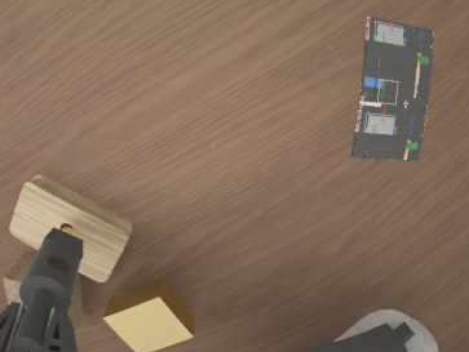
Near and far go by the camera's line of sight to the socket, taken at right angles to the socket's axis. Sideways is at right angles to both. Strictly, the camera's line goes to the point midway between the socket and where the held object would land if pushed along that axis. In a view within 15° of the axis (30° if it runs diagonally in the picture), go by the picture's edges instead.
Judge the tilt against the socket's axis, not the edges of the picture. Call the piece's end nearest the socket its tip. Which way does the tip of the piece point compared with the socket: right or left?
Left
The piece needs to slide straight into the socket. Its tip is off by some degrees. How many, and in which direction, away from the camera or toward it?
9 degrees, away from the camera.
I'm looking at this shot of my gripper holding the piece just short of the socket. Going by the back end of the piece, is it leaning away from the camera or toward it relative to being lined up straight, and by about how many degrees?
Toward the camera, 9°
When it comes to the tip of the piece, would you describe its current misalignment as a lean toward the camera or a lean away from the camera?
Away
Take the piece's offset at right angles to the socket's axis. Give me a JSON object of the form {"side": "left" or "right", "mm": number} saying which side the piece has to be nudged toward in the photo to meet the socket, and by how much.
{"side": "left", "mm": 2}
